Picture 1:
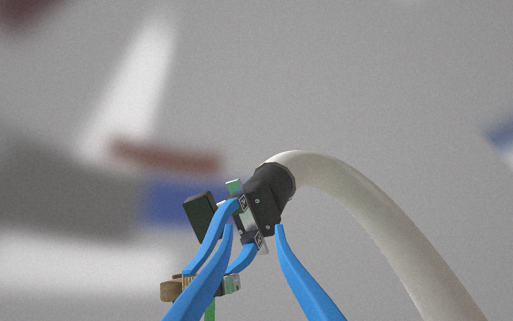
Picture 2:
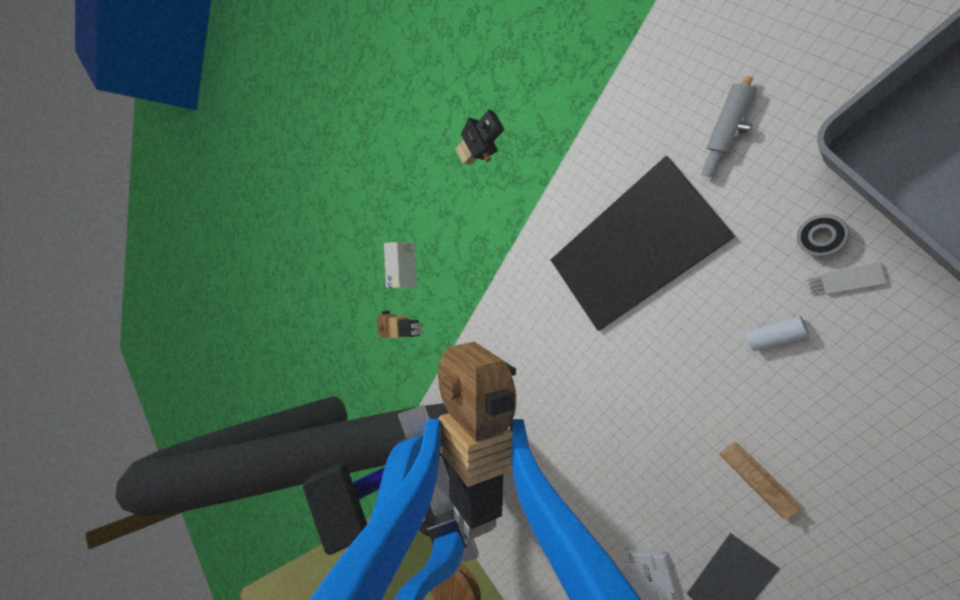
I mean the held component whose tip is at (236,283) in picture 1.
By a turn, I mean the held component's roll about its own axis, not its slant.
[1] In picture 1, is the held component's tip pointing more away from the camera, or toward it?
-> Toward
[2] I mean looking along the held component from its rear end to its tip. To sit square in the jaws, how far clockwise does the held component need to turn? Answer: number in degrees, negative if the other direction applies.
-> +29
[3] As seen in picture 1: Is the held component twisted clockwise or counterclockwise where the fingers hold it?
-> Clockwise
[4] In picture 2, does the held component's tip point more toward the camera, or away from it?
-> Away
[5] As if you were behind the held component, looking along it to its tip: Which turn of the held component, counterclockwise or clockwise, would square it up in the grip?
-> Clockwise
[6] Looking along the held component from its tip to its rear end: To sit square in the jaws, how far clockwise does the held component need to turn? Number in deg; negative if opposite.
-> -29
